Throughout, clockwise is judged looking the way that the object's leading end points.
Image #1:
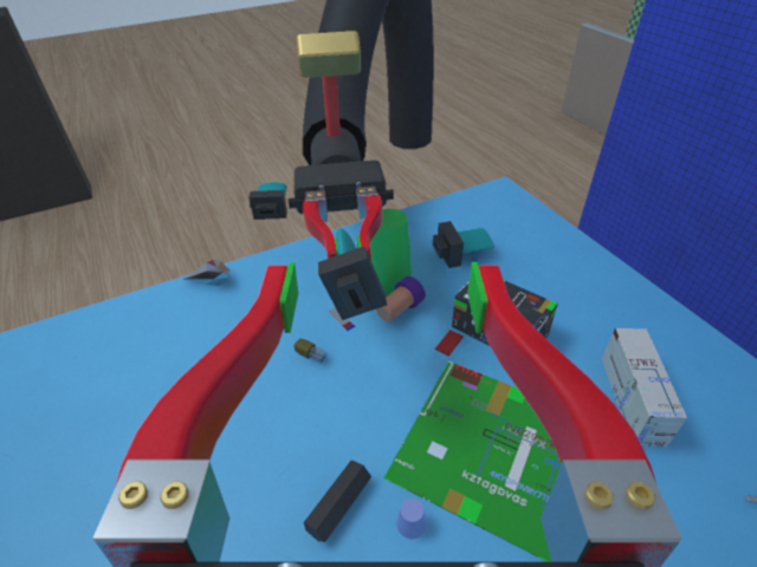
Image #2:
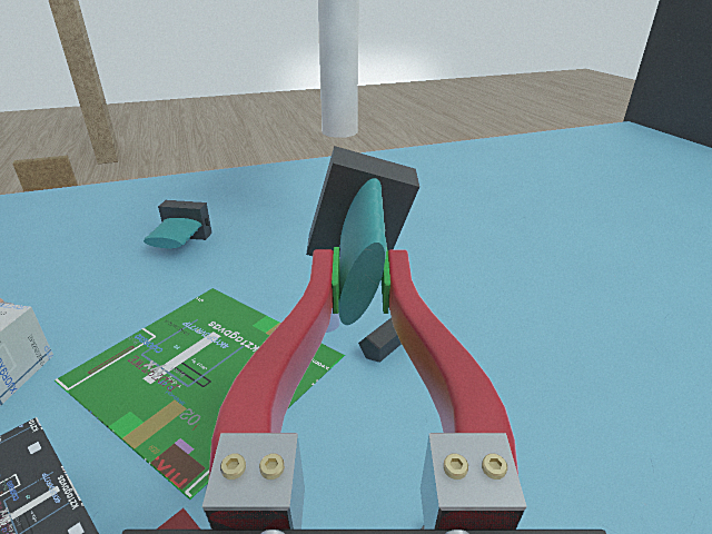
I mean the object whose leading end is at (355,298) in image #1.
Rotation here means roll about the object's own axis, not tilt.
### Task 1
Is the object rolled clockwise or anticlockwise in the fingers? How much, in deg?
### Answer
clockwise, 17°
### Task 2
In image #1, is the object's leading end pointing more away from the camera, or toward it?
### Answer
toward
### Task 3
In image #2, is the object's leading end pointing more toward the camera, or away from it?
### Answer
away
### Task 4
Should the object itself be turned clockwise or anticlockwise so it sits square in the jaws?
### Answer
anticlockwise
